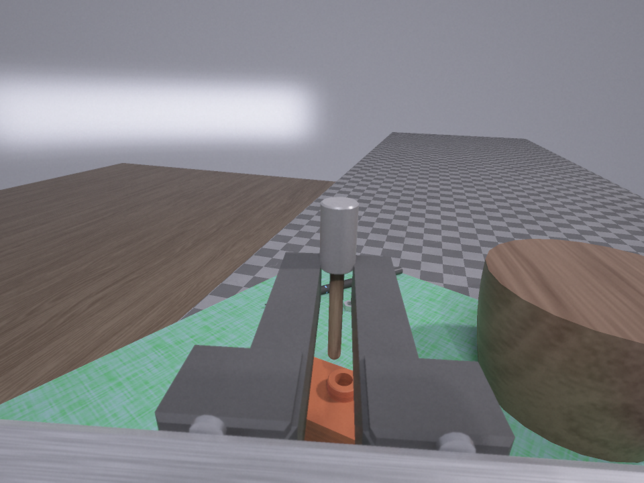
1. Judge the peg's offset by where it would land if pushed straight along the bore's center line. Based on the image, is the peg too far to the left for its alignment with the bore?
Yes

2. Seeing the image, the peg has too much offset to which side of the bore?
The left

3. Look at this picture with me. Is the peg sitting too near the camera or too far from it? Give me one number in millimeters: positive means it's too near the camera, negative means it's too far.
-1.4 mm
